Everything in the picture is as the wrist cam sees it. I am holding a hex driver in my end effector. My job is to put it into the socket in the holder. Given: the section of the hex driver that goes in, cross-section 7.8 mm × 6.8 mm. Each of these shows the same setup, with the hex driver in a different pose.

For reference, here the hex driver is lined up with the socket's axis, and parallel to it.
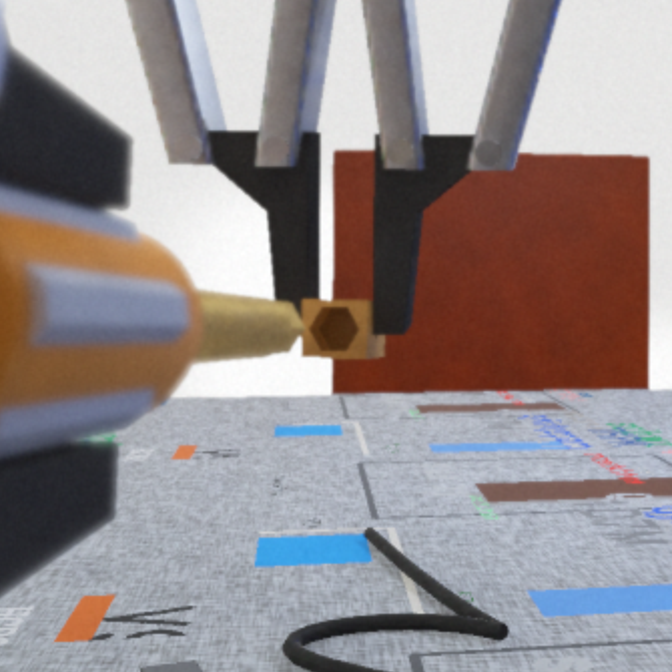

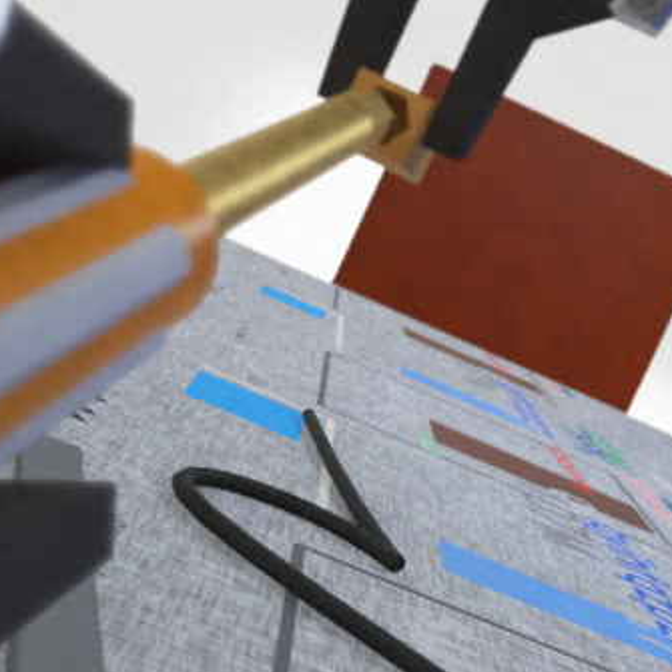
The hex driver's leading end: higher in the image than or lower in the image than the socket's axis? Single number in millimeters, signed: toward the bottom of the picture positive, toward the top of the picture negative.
+2
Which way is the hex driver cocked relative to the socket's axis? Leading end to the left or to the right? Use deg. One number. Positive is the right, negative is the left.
+9
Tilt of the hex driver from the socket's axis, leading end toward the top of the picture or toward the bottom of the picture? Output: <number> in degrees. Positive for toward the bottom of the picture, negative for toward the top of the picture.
-19
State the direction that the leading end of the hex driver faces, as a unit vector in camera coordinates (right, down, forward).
[0.16, -0.24, 0.96]

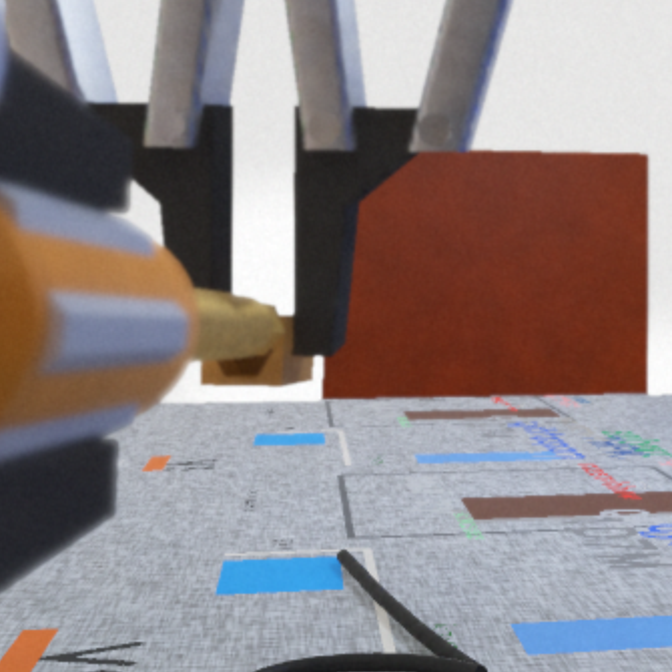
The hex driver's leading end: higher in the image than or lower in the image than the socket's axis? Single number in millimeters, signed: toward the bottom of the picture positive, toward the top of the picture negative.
-3
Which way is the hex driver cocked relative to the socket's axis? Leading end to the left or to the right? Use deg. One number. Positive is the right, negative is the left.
-2
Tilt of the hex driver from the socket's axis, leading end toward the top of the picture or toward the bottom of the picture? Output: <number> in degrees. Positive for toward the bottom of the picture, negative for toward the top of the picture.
0
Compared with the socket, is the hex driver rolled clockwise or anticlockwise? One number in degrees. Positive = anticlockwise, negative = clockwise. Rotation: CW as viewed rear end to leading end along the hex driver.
-11
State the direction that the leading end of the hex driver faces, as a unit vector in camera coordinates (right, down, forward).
[-0.03, 0.09, 1.00]

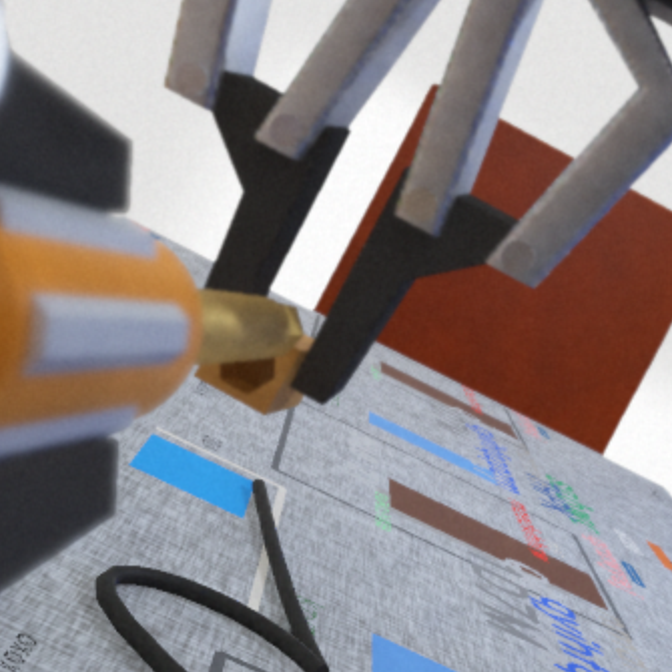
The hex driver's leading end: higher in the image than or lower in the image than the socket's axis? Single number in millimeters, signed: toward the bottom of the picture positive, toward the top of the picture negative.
-5
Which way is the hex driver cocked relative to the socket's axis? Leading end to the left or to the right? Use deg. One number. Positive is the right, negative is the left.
0
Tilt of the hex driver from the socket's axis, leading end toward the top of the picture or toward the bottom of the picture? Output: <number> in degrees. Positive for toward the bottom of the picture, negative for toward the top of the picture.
0
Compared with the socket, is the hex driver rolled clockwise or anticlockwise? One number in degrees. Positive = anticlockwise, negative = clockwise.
+16
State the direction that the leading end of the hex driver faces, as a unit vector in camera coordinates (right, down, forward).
[0.00, 0.09, 1.00]

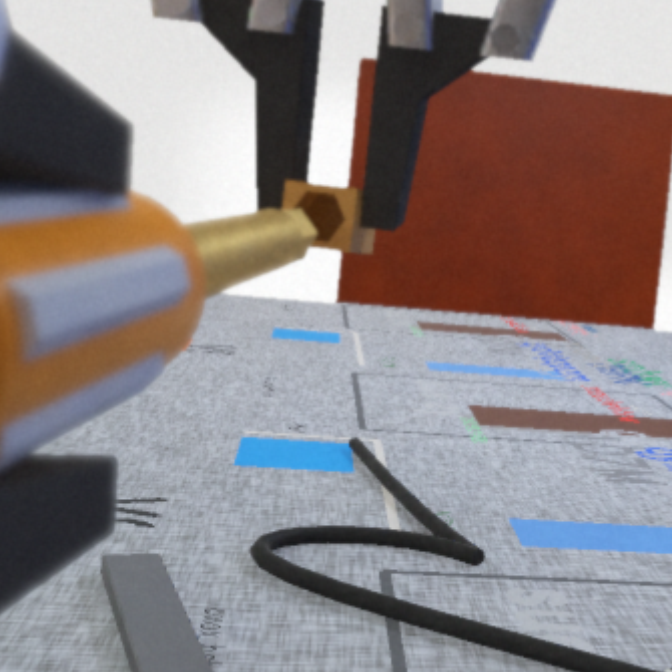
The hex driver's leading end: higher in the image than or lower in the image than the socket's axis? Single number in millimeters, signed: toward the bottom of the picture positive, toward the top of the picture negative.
+4
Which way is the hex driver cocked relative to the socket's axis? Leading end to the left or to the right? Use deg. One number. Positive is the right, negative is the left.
+1
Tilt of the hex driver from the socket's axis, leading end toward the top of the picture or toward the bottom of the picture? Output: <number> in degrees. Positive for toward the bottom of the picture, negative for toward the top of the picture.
-5
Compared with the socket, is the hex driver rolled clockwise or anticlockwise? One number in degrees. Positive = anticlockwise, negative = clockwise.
+11
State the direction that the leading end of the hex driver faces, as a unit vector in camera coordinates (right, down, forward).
[0.02, -0.05, 1.00]

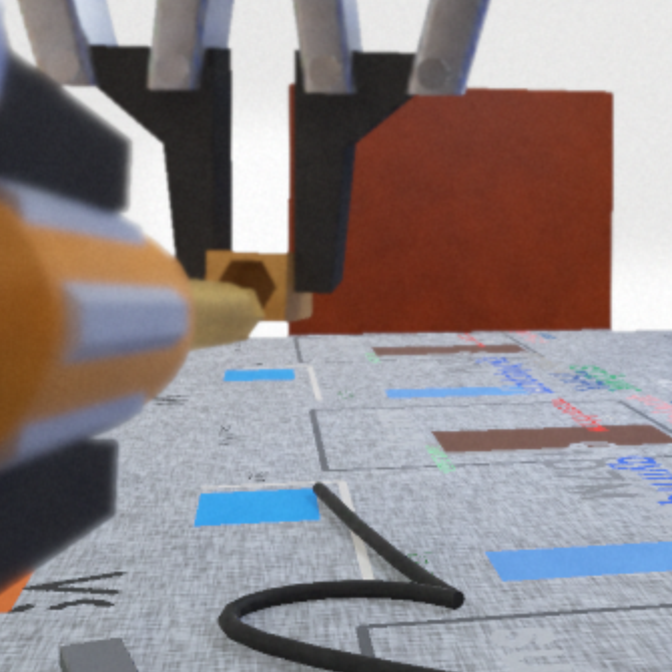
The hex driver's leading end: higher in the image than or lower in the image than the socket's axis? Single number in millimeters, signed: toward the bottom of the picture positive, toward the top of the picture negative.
+3
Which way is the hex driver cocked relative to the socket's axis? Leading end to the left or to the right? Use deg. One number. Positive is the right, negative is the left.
-2
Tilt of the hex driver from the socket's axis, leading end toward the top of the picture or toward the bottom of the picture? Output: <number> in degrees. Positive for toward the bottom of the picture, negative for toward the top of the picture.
+2
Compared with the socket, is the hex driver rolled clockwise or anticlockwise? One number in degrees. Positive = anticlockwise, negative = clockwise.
-5
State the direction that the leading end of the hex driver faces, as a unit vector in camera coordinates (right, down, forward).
[-0.07, 0.07, 1.00]

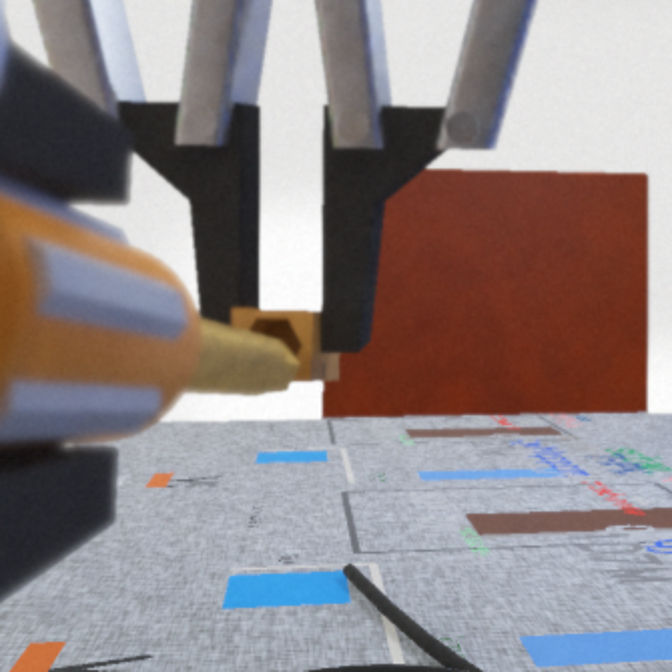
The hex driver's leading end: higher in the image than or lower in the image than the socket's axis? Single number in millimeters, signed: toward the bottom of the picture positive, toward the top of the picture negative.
+3
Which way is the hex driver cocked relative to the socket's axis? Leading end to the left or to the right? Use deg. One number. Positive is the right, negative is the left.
0
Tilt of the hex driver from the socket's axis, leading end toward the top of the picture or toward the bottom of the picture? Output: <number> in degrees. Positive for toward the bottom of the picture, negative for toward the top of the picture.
+2
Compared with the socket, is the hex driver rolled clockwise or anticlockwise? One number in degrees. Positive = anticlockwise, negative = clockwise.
+8
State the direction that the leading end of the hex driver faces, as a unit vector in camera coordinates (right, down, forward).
[-0.01, 0.15, 0.99]

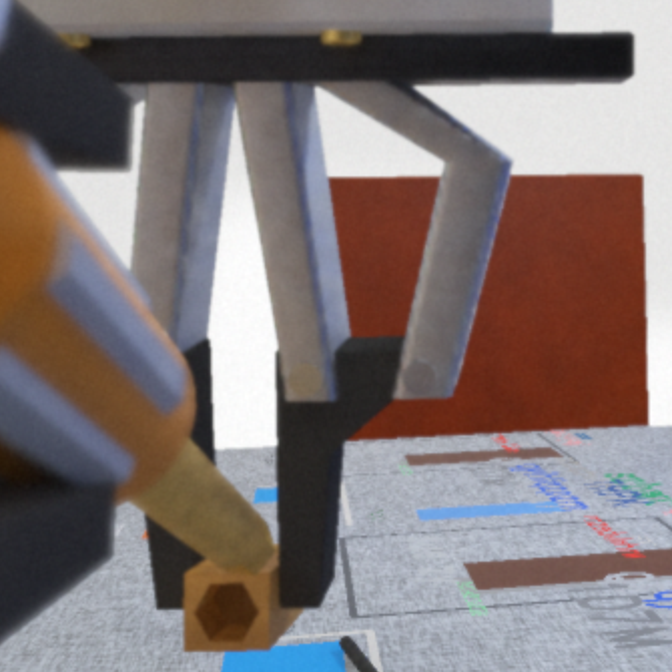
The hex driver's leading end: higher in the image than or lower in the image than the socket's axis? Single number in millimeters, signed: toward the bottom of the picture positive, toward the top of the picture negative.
-9
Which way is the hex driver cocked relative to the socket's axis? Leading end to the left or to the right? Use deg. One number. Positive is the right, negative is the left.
-2
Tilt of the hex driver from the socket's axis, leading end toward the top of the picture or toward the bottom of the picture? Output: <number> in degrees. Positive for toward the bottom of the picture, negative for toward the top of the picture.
+19
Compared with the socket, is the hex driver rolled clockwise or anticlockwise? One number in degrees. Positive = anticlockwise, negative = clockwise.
-8
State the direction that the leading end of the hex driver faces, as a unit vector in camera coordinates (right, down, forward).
[-0.03, 0.41, 0.91]
